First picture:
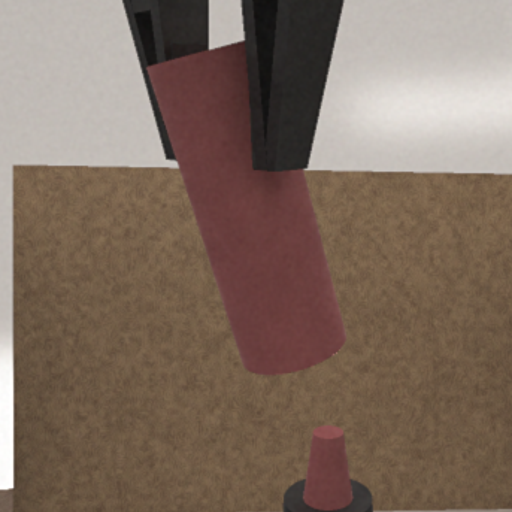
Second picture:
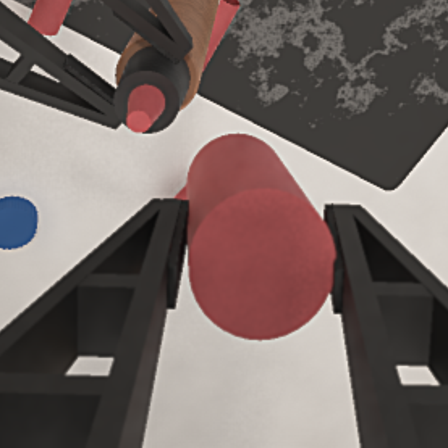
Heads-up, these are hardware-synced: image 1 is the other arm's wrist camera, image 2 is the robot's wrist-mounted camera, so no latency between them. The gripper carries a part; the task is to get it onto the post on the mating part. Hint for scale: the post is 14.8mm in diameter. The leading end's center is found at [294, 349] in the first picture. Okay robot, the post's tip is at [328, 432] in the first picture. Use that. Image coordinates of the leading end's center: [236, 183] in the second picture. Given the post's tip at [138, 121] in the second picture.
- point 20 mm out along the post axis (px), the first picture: [328, 298]
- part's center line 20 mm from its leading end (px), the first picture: [262, 237]
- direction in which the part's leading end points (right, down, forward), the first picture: [0.24, 0.89, 0.38]
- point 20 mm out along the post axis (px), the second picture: [119, 167]
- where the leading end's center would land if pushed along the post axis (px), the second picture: [237, 169]
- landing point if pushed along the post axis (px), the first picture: [295, 381]

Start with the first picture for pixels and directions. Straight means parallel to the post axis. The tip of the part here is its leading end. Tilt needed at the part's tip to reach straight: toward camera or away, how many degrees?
Toward, 5°

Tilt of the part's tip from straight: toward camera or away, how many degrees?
Away, 5°

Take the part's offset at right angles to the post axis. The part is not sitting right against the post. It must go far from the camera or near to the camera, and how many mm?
Near to the camera, by 20.0 mm.

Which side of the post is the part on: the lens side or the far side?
the far side
